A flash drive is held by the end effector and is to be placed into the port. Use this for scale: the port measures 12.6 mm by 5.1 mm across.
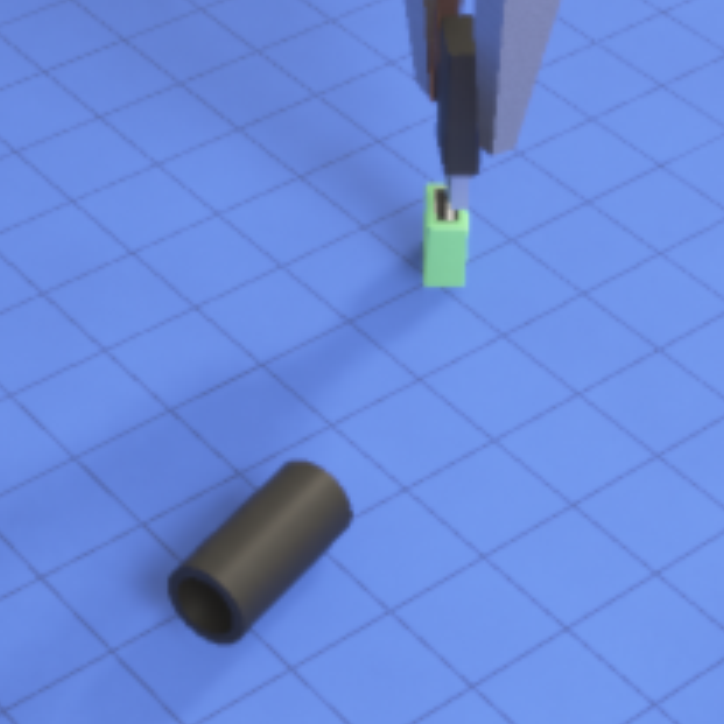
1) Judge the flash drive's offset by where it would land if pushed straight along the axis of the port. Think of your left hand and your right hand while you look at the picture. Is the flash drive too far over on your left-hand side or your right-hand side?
It's too far over on the right-hand side.

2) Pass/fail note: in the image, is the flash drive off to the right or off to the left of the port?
Off to the right

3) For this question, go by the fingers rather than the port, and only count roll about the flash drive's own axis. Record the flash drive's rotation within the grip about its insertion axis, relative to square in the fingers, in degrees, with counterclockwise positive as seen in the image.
-25°

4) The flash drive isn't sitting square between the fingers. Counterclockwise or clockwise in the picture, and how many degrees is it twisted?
Clockwise, 25°
